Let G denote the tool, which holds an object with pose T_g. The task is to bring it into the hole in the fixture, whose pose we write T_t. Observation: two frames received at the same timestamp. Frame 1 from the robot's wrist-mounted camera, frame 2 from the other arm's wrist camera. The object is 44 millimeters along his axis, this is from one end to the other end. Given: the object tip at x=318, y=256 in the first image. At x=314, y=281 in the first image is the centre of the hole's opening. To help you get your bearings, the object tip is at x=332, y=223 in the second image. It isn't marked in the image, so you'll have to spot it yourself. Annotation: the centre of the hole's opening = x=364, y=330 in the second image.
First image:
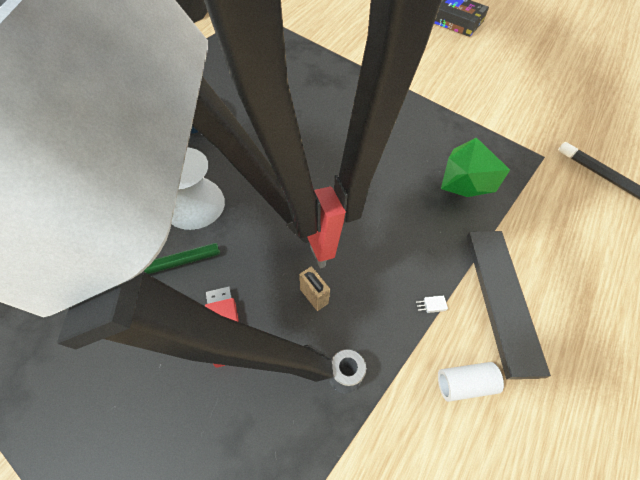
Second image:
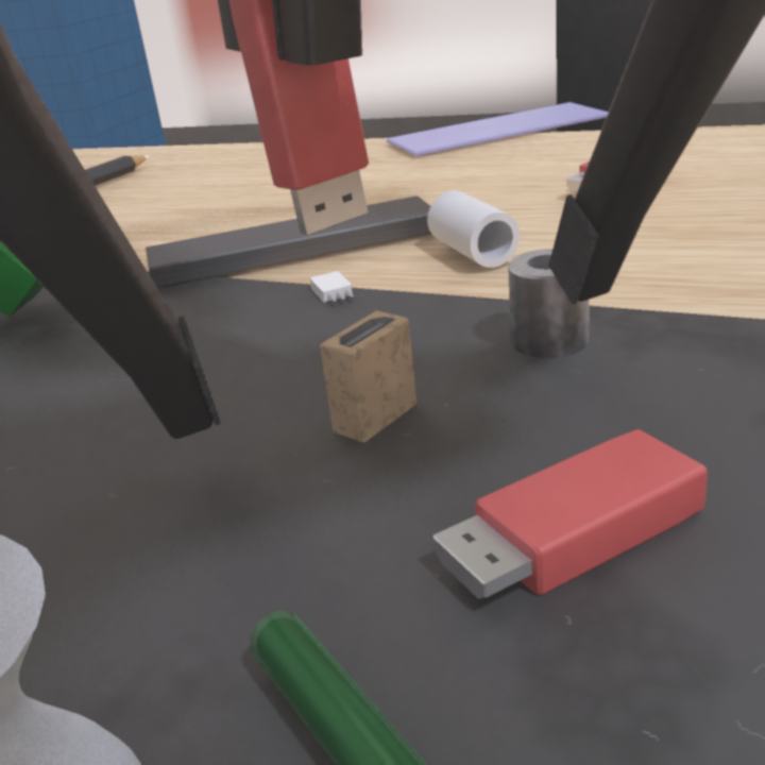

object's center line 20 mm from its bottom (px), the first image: x=323, y=234
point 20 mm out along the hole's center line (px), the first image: x=315, y=264
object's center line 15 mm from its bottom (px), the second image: x=315, y=145
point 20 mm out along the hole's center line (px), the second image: x=352, y=236
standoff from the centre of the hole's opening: 22.6 mm
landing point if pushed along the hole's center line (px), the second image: x=346, y=330
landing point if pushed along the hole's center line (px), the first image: x=317, y=276
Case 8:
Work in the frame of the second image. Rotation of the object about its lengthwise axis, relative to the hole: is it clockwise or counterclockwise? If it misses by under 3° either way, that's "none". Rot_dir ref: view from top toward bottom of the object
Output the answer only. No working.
clockwise
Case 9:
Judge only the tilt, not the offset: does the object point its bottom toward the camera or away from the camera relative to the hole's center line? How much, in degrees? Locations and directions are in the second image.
4° toward
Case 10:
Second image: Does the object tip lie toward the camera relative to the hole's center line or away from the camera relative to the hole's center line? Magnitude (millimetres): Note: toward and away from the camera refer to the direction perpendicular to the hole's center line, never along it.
1.3 mm away
